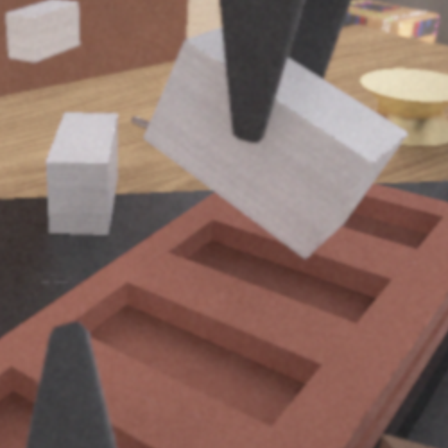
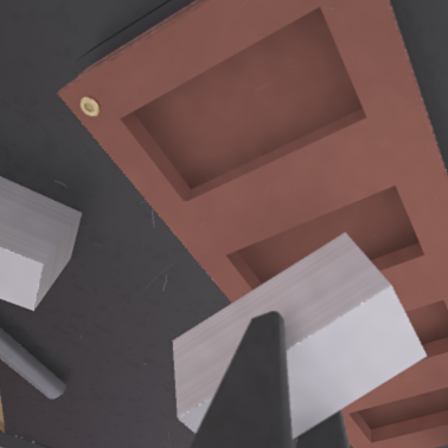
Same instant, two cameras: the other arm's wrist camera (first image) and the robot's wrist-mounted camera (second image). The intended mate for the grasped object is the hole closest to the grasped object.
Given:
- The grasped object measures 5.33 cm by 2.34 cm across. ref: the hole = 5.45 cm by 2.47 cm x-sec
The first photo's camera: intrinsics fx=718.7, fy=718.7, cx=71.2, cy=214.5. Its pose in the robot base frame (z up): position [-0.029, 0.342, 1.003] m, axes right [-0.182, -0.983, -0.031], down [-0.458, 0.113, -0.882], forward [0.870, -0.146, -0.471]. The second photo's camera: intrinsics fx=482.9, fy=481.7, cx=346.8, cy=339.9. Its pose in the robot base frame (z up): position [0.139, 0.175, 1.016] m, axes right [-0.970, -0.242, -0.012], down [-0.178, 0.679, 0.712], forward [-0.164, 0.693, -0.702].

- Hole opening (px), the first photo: [275, 265]
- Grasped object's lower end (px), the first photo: [241, 181]
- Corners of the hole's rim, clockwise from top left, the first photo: [167, 252], [212, 219], [392, 279], [356, 323]
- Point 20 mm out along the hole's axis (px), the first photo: [283, 200]
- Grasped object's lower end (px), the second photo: [281, 317]
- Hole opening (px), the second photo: [324, 255]
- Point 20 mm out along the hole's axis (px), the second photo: [321, 298]
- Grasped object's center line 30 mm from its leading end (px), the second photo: [309, 382]
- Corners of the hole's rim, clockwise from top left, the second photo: [225, 255], [395, 185], [424, 255], [268, 310]
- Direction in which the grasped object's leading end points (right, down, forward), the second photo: [-0.32, -0.54, 0.78]
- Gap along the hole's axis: 22.1 mm
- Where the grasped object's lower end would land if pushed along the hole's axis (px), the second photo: [289, 268]
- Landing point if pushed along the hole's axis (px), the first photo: [235, 251]
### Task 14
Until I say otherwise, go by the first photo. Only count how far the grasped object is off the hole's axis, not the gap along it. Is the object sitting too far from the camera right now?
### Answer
Yes
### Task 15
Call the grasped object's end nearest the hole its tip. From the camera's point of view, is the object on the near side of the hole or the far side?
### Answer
The far side.
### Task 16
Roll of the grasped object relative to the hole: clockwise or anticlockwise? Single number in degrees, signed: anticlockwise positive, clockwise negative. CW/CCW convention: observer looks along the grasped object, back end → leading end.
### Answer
0
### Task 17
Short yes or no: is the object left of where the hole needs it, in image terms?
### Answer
Yes
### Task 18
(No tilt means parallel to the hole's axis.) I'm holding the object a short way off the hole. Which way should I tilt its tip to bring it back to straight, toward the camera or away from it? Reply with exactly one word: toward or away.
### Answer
toward
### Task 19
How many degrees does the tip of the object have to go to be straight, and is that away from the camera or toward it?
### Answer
8°, toward the camera
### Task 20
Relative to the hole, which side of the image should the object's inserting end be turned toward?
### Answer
Right
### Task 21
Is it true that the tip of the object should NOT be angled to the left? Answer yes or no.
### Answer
yes
